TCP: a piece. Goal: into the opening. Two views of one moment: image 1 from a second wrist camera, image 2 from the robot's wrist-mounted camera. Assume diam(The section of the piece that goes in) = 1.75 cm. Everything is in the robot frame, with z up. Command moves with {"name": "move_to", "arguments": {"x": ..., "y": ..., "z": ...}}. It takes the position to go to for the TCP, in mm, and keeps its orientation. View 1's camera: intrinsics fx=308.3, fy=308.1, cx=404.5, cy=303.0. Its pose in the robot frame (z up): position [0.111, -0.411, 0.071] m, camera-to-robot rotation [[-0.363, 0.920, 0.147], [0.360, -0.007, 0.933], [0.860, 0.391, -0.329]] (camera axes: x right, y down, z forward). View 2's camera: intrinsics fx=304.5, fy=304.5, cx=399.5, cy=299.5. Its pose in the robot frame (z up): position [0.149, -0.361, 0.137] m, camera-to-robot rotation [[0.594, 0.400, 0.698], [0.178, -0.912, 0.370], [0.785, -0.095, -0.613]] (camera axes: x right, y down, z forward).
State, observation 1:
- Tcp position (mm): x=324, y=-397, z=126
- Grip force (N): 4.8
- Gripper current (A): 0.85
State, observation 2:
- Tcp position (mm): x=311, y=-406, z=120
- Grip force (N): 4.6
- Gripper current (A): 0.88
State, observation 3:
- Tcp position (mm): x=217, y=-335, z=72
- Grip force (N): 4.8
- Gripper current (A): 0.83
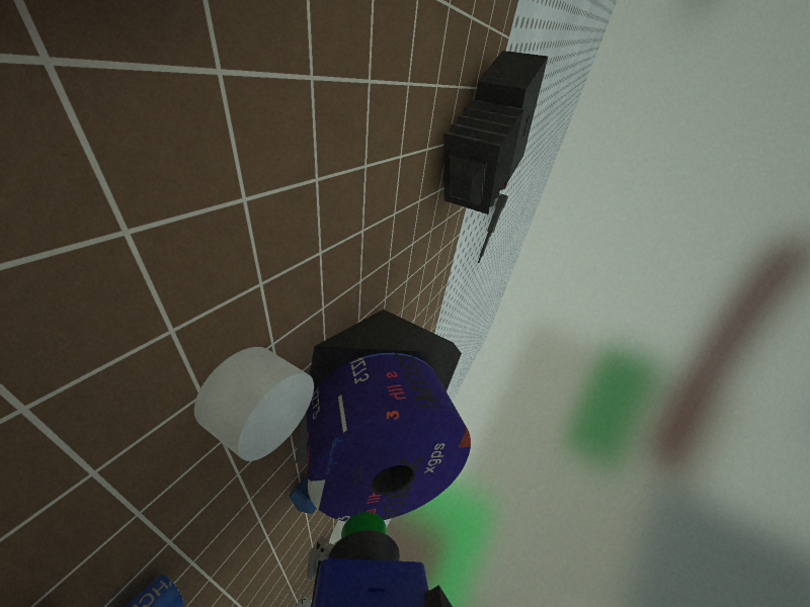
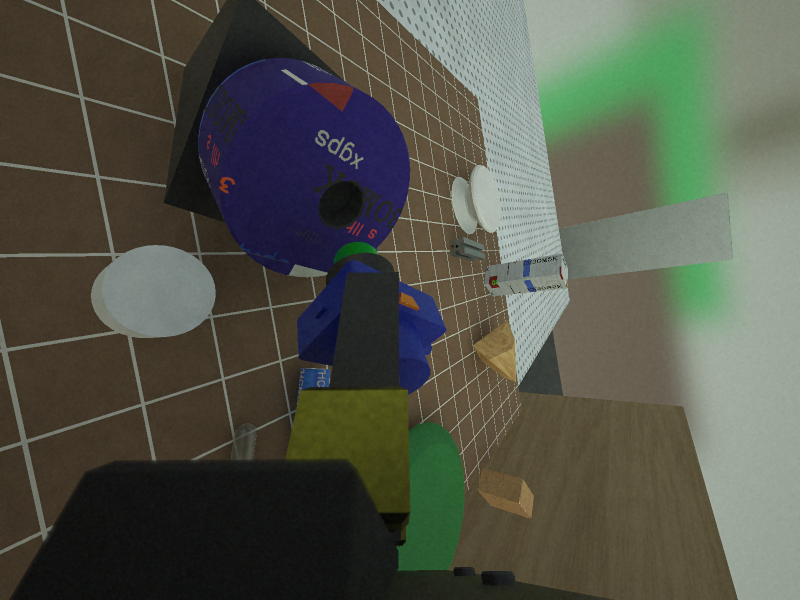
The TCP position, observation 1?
x=324, y=-397, z=126
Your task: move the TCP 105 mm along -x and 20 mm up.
{"name": "move_to", "arguments": {"x": 112, "y": -335, "z": 92}}
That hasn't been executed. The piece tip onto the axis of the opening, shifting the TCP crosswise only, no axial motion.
{"name": "move_to", "arguments": {"x": 206, "y": -328, "z": 82}}
